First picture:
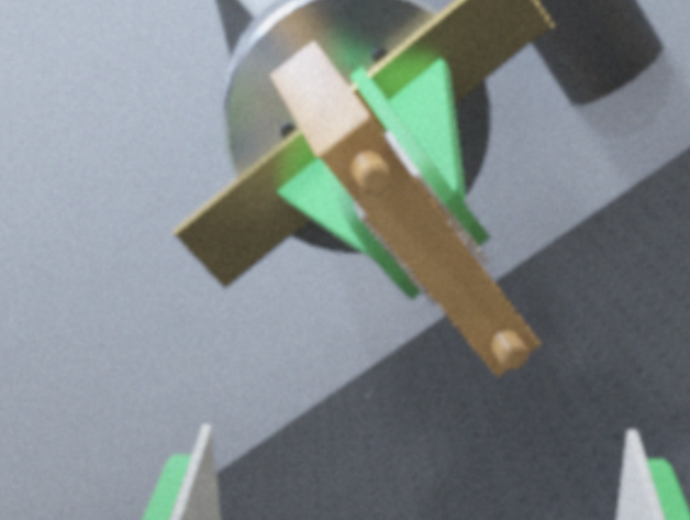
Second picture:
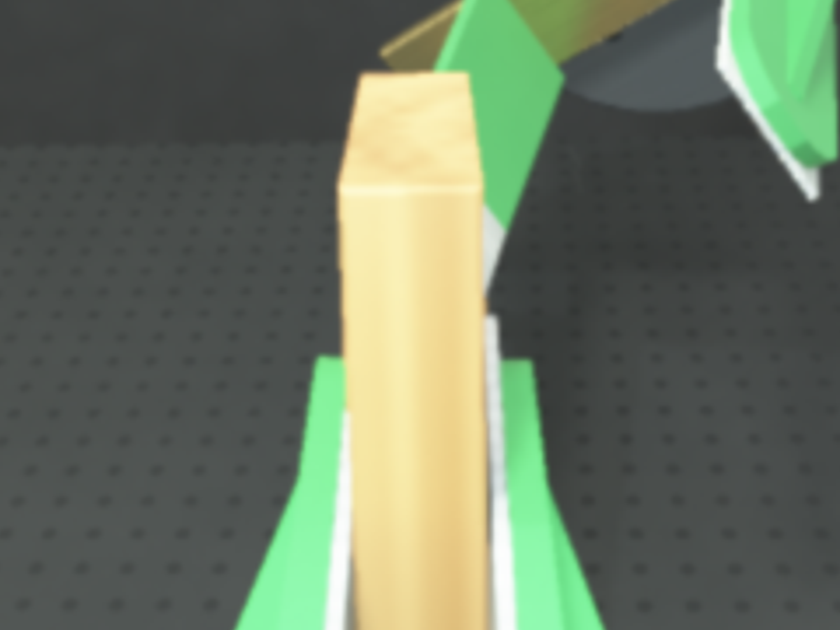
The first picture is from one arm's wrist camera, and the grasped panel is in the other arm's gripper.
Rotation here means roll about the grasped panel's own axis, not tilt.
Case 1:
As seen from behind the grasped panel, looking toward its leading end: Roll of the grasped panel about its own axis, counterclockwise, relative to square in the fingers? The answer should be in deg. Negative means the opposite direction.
+2
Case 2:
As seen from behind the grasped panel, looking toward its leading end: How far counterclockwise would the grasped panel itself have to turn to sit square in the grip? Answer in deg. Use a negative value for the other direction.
-2
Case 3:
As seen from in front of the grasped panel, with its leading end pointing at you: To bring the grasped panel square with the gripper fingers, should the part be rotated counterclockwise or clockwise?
Counterclockwise
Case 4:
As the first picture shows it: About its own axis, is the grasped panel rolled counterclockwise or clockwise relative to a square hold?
Clockwise
